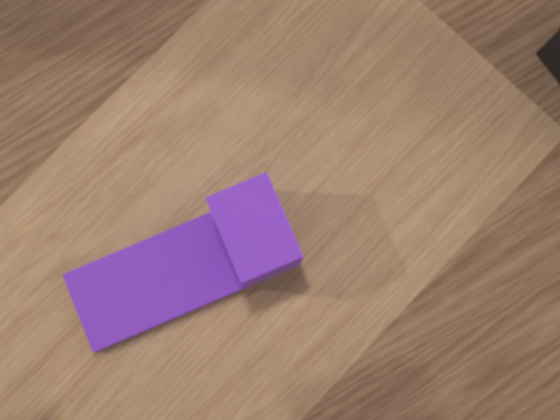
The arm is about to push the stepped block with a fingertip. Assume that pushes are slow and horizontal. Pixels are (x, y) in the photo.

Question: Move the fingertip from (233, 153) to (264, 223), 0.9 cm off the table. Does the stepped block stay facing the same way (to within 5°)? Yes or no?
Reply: No
